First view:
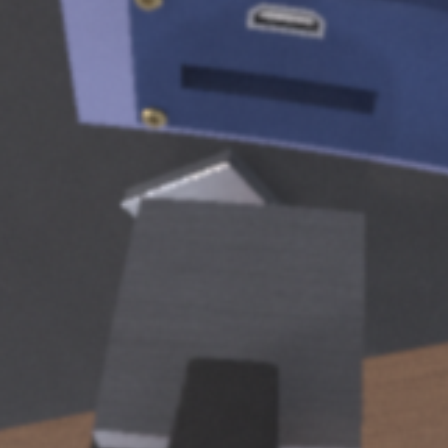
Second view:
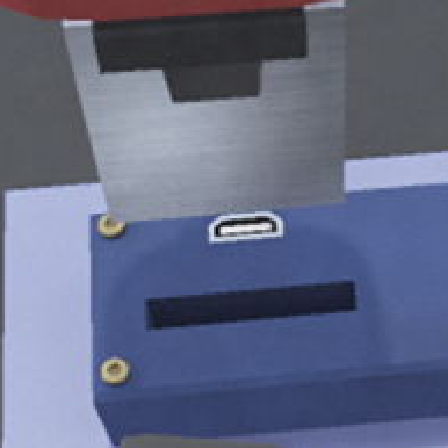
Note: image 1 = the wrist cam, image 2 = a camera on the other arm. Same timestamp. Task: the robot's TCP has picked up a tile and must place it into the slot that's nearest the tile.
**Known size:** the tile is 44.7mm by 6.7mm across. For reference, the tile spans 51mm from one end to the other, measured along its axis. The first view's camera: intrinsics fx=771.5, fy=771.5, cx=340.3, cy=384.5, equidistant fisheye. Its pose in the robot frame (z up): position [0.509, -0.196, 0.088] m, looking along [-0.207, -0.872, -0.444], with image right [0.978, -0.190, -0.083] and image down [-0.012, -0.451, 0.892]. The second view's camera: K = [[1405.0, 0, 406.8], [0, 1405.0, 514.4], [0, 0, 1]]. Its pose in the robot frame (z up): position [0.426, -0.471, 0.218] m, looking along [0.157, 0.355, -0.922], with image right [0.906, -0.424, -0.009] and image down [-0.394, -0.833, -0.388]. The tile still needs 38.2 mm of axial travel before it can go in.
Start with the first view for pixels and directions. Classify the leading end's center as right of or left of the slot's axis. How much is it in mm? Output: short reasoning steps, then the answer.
Leading end at [251, 213], slot at [278, 88]
Gap along the axis ≈ 38.2 mm
Pushed straight in, it lands at [277, 87]
Its miss has a component of 1.1 px left
Scale that way ≈ 4.33 px/mm
Offset = 1.1 / 4.33 = 0.3 mm
Final answer: left, 0.3 mm
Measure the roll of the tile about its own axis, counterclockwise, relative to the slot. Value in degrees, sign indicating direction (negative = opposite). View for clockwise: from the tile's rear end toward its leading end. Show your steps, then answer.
Across its leading end, its midline runs from [142, 206] to [362, 223]
Matched to the slot, that would run from [142, 204] to [362, 225]
So it's rolled about 2° counterclockwise
Final answer: 2
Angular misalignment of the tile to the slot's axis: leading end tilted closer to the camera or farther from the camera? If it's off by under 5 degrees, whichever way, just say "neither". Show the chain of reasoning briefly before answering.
If it were straight, the tile would be seen about 52° from end-on
It's seen about 50° from end-on
Its rear end leans 52 - 50 = 2° closer to the camera, so its leading end points farther from the camera
Final answer: neither
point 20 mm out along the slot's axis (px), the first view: [265, 149]
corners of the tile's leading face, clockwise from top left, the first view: [140, 195], [365, 212], [360, 233], [143, 217]
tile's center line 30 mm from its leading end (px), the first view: [237, 341]
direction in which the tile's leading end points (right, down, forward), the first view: [0.03, -0.88, 0.47]
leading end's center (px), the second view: [227, 199]
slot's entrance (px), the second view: [250, 305]
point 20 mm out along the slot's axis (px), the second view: [239, 253]
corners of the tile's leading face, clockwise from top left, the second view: [109, 195], [340, 176], [344, 203], [111, 223]
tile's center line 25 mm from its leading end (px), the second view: [216, 111]
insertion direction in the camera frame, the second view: [0.01, 0.39, 0.92]
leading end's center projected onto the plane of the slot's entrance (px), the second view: [249, 304]
